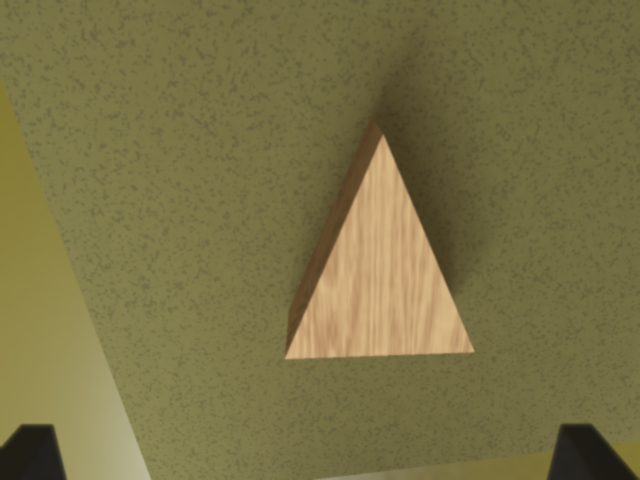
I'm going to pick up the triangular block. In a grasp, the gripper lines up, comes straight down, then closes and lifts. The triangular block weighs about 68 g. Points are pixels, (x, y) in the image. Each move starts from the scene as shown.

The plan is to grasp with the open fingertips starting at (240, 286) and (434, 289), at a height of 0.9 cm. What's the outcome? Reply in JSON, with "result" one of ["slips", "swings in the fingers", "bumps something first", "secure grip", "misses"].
{"result": "bumps something first"}

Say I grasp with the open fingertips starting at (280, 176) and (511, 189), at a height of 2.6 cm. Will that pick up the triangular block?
Yes.

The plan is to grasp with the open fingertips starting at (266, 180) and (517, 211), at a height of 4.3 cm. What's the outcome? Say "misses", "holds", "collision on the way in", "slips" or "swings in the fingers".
misses

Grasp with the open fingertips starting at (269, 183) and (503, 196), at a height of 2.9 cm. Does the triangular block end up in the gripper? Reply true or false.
true

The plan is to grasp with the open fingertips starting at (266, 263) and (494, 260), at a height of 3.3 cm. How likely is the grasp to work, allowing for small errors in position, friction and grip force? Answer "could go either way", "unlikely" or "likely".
likely

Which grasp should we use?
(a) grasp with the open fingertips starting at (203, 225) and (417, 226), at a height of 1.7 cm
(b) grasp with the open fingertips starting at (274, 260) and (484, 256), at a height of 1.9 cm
(b)

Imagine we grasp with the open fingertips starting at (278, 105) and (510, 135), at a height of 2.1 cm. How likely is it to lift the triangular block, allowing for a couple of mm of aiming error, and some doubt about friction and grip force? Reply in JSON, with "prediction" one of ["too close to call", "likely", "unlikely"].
{"prediction": "too close to call"}
